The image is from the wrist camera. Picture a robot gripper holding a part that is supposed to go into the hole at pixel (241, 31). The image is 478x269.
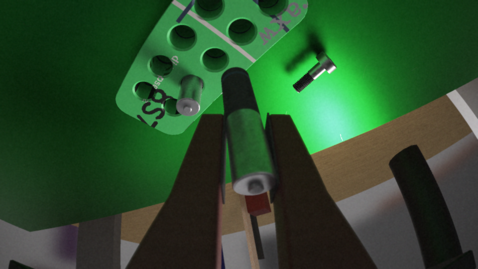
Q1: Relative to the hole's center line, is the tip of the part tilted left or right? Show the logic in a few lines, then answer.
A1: Tip at (235, 78)
30 mm back along its center line: (246, 139)
If it were straight, that would be at (240, 140)
The difference has a component of 6.4 px right
At about 3.75 px/mm, that's 6.4 / 3.75 = 1.7 mm
Its rear end leans asin(1.7 / 30) = 3° that way, so its tip points left
So: left

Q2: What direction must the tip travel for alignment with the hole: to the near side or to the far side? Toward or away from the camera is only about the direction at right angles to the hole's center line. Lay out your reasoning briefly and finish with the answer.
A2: Tip at (235, 78), hole at (241, 31)
Gap along the axis ≈ 20.7 mm
Pushed straight in, it lands at (233, 54)
Its miss has a component of 21.1 px to the far side
Scale that way ≈ 2.06 px/mm
Offset = 21.1 / 2.06 = 10.2 mm
So: near side

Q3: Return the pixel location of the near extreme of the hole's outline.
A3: (240, 19)

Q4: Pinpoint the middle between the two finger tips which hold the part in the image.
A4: (245, 125)

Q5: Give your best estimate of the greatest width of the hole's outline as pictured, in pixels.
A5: 27 px

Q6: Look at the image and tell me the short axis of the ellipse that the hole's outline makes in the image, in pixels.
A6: 24 px

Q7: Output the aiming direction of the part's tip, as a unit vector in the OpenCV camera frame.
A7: [-0.12, -0.73, 0.67]

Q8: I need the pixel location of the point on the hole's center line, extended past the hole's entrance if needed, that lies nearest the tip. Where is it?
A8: (246, 52)

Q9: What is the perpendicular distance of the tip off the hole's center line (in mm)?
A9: 11.5 mm
